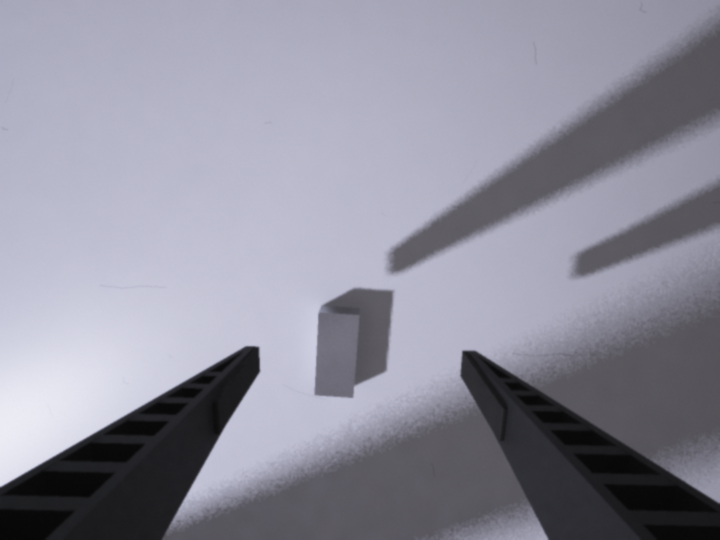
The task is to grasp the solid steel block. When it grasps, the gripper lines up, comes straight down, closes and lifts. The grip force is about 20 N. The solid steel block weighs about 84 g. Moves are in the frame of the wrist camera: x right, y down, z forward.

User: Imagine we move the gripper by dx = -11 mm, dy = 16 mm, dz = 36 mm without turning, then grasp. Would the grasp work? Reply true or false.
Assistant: true

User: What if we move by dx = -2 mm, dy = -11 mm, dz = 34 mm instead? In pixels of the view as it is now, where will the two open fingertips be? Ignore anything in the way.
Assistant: (276, 320) and (436, 323)

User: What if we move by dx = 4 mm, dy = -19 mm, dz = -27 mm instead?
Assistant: (245, 323) and (497, 328)

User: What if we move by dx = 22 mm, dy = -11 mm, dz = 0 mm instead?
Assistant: (313, 333) and (514, 337)
